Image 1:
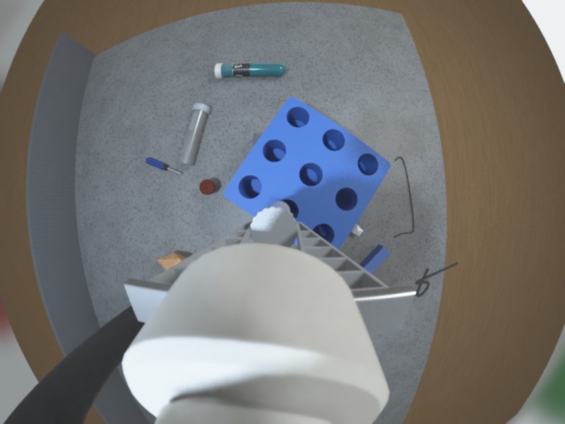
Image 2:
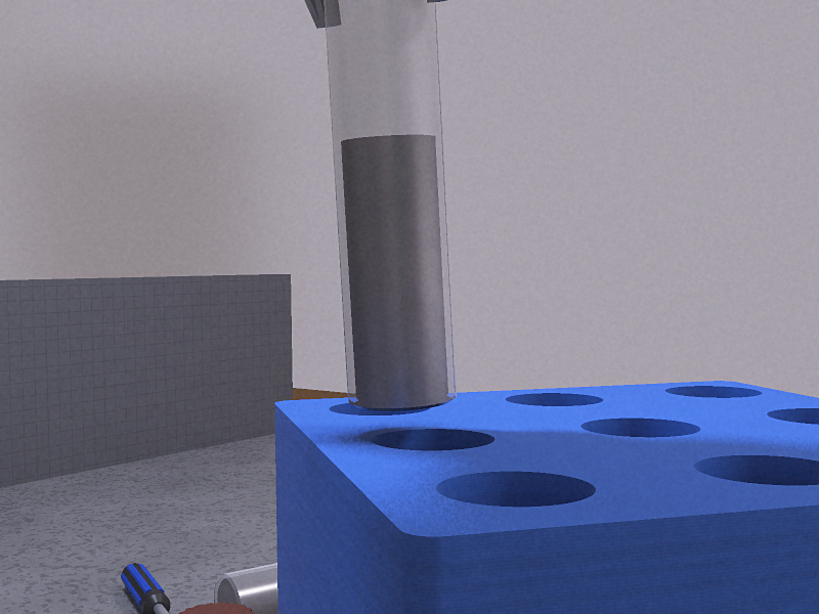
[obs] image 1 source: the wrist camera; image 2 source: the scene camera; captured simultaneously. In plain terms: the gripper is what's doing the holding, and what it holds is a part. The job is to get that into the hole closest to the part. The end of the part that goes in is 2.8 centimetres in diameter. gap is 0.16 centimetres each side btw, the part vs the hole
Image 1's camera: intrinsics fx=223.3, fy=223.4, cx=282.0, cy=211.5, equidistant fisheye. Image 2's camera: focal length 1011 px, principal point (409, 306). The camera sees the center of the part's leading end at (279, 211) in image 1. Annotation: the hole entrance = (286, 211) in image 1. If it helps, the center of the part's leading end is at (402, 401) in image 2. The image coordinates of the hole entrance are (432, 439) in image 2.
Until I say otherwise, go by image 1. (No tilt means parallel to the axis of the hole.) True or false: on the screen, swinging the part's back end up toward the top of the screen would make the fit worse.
False
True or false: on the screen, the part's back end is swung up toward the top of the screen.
False
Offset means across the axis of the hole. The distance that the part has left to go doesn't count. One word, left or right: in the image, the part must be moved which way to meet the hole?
right
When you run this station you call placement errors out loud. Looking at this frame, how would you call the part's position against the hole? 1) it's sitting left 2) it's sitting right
1
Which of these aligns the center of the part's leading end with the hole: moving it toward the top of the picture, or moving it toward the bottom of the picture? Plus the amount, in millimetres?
Up, 0.5 mm
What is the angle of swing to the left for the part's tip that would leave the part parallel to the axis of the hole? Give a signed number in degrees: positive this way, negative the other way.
0
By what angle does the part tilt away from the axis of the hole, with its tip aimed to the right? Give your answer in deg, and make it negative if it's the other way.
0
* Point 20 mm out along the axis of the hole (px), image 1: (286, 212)
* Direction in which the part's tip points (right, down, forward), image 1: [0.02, -0.11, 0.99]
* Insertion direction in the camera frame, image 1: [0.02, -0.05, 1.00]
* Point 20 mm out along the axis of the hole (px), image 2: (432, 360)
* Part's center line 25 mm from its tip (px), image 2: (397, 305)
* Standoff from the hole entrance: 8.8 mm
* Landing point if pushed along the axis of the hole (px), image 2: (403, 435)
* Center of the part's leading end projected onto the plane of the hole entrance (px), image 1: (279, 211)
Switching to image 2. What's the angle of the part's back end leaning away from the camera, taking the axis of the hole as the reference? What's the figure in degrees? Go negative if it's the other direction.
-3
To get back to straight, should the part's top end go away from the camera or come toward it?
Away
